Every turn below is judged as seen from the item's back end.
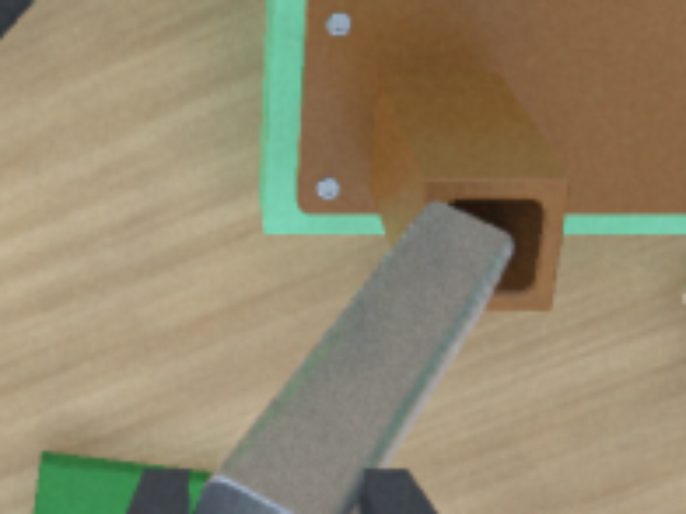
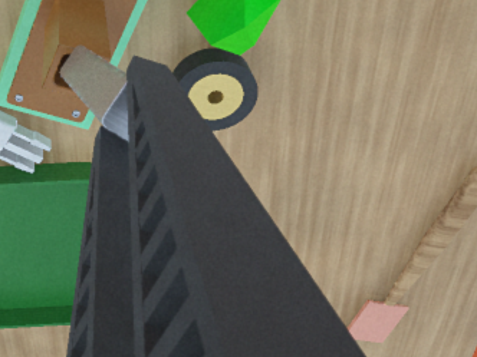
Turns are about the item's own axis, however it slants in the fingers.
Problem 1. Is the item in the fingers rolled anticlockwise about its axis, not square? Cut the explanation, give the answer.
no
